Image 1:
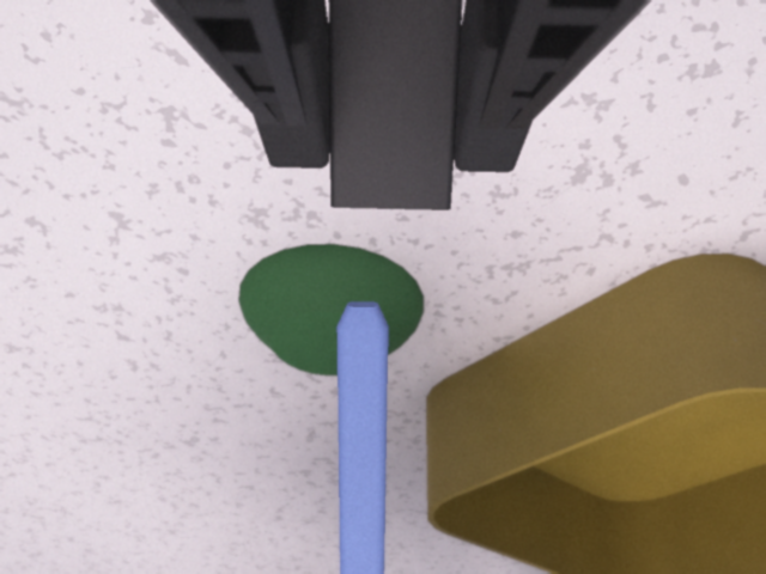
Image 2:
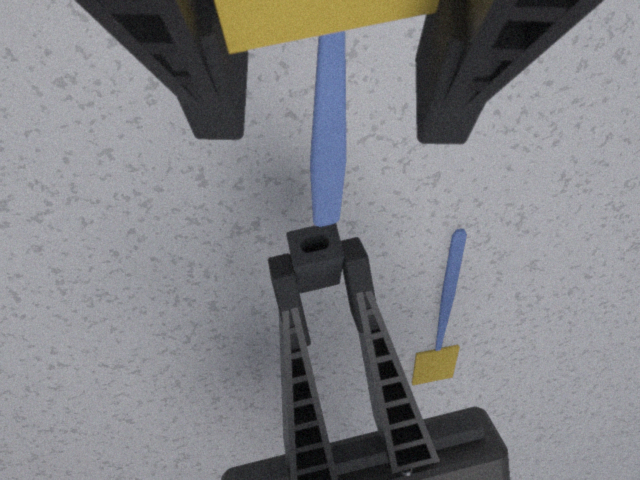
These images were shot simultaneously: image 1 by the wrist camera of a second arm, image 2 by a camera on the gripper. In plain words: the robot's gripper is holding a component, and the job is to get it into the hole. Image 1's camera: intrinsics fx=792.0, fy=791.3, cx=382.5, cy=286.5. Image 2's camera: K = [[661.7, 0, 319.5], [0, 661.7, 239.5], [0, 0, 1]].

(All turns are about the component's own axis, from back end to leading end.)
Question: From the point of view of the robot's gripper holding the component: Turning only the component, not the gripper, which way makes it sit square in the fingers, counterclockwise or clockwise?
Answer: clockwise

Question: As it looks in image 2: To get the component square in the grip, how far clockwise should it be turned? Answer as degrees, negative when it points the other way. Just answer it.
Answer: 14
